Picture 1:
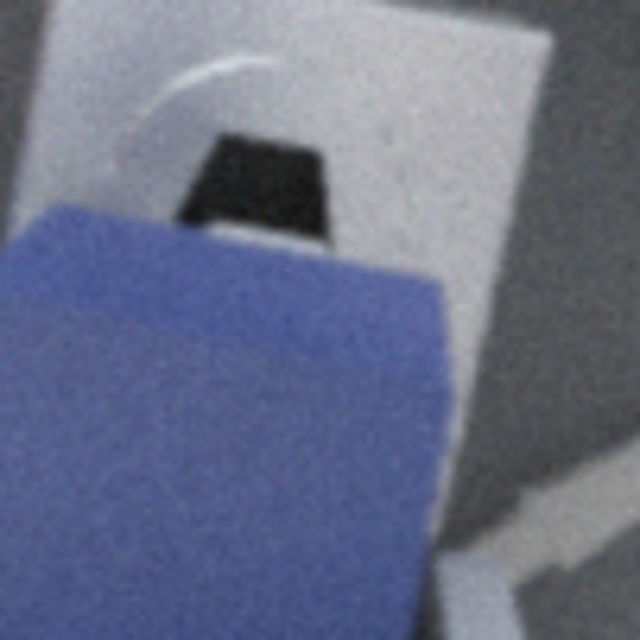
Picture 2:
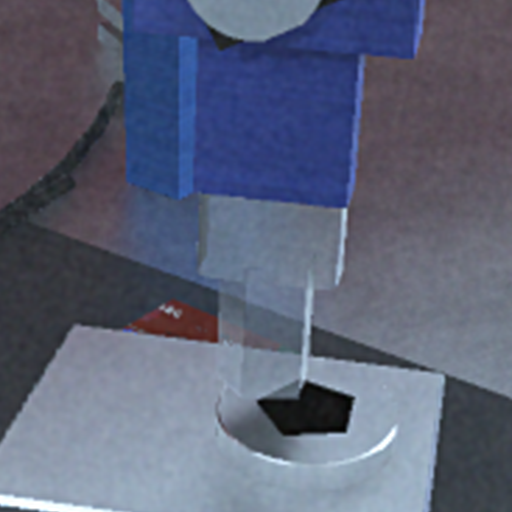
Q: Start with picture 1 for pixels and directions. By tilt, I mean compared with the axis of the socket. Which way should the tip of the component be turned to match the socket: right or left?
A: Left
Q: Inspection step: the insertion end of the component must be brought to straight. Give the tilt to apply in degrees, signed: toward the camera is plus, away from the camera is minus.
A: 4°
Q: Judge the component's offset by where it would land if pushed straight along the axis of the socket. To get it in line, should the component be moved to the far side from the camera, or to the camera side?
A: To the camera side, 8.9 mm.
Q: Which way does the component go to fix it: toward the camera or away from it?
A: Toward the camera, 8.9 mm.
